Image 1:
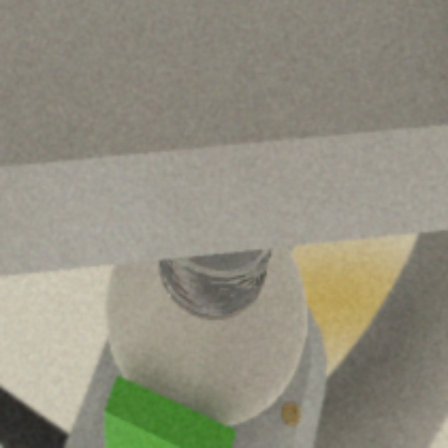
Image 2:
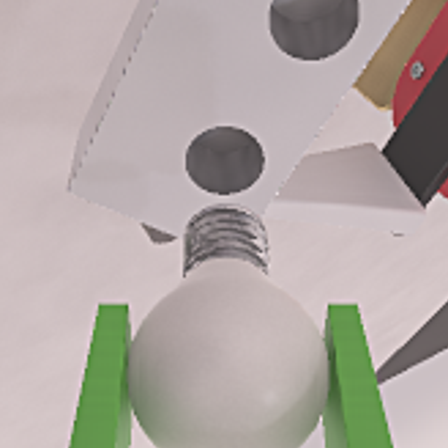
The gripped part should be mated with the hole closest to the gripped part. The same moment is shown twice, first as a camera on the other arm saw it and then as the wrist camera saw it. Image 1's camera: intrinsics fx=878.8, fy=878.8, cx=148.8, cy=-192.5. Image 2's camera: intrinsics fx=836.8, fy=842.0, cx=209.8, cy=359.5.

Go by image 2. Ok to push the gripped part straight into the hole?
Yes. It's lined up and straight, so guide it straight in.
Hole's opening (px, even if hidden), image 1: (230, 124)
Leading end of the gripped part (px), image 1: (218, 212)
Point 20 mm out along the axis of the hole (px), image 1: (220, 195)
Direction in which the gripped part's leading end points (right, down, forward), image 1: [0.01, -0.74, -0.68]
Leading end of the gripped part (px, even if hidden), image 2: (225, 235)
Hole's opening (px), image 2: (224, 161)
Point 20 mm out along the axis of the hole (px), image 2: (225, 217)
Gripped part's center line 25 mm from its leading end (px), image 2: (227, 323)
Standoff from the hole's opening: 25.8 mm
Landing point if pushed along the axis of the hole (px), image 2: (224, 162)
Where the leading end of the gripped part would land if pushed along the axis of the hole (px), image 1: (231, 124)
